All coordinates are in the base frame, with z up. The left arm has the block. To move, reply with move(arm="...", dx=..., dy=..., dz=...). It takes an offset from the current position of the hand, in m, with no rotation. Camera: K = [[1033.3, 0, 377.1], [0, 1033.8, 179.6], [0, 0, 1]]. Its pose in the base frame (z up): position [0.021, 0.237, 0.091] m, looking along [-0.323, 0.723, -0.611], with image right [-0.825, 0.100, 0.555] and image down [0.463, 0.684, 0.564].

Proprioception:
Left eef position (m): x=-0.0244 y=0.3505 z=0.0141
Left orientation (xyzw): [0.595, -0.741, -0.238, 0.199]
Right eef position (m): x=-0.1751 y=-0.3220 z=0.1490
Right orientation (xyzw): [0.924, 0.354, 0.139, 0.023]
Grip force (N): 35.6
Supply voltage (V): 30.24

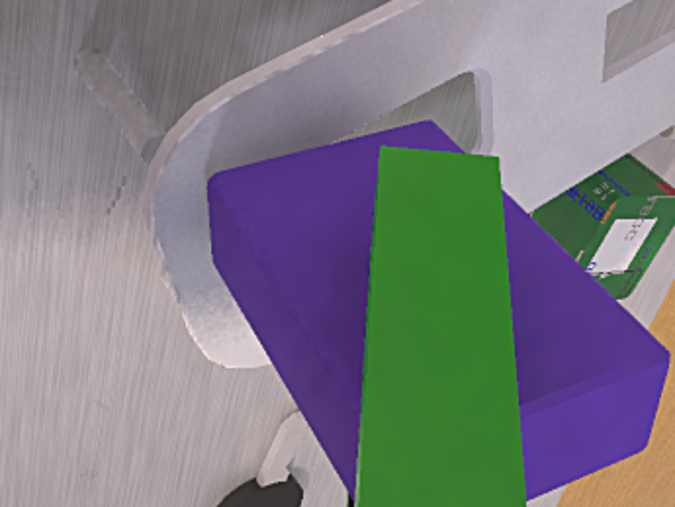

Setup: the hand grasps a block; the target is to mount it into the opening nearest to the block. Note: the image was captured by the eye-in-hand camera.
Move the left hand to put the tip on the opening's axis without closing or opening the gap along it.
move(arm="left", dx=-0.0138, dy=0.0087, dz=0.0000)
